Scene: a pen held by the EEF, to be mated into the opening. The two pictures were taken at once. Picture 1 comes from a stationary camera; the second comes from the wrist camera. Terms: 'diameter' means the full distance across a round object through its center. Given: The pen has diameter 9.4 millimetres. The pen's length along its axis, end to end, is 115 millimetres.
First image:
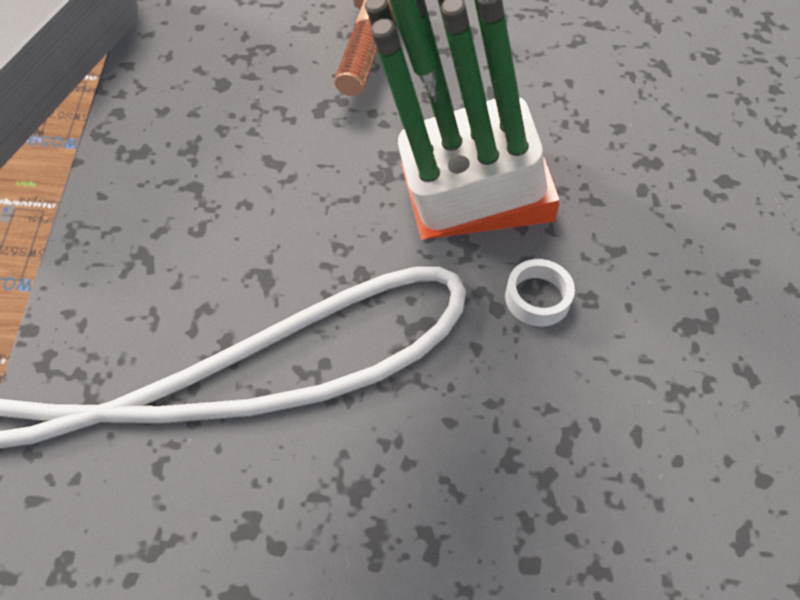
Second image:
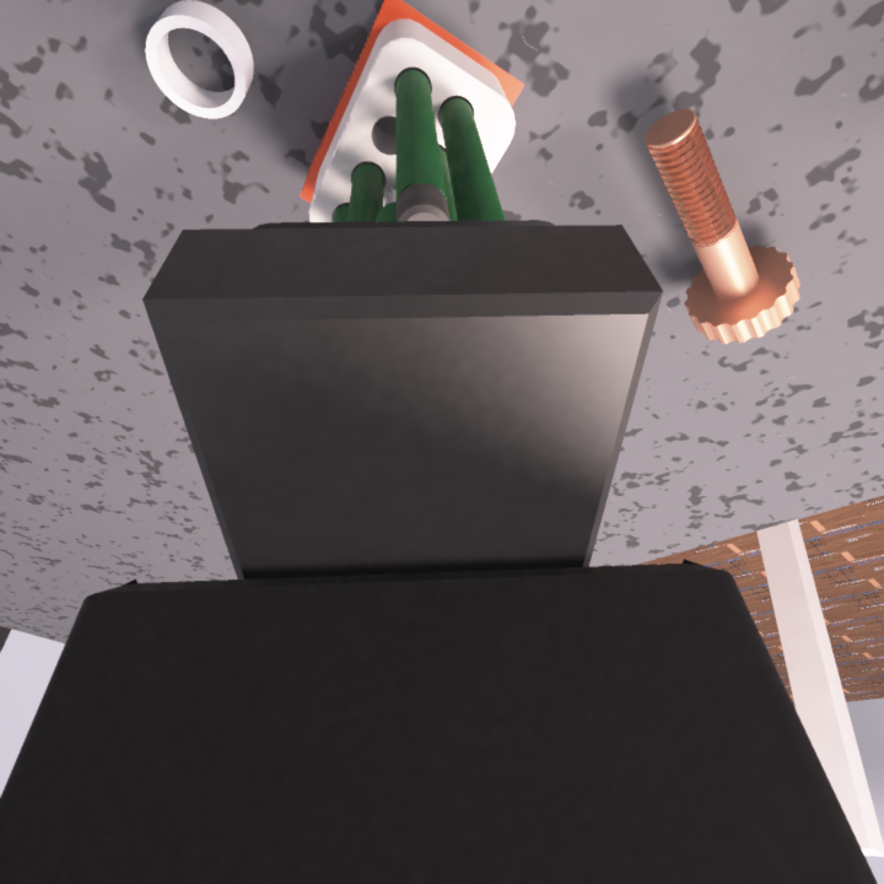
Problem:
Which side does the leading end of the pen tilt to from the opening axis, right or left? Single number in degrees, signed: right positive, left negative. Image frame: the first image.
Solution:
1.7
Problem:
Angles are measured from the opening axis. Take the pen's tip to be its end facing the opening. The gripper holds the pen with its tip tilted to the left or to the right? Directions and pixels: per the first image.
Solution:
The tip is tilted to the right.
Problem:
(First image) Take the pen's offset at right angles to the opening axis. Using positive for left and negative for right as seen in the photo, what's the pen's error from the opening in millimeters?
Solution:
+2.2 mm
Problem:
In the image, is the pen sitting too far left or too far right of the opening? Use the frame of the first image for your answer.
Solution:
Left
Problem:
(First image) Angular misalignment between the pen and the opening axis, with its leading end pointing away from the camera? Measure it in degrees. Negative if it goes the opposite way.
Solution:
-1.8
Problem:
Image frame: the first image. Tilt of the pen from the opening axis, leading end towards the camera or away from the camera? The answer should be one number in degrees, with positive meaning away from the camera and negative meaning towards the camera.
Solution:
-1.8
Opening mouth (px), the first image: x=458, y=164
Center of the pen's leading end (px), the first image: x=435, y=101
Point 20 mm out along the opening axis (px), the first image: x=451, y=137
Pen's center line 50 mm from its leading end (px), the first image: x=406, y=14
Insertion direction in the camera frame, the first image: [0.22, 0.49, 0.84]
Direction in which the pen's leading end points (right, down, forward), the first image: [0.25, 0.51, 0.82]
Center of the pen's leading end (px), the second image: x=394, y=187
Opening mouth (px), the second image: x=389, y=136
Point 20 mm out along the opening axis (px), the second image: x=389, y=159
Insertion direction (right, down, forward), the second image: [-0.05, -0.68, 0.73]
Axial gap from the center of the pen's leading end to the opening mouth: 44.8 mm
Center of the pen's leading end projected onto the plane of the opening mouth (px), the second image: x=394, y=129
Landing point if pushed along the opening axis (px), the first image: x=453, y=165
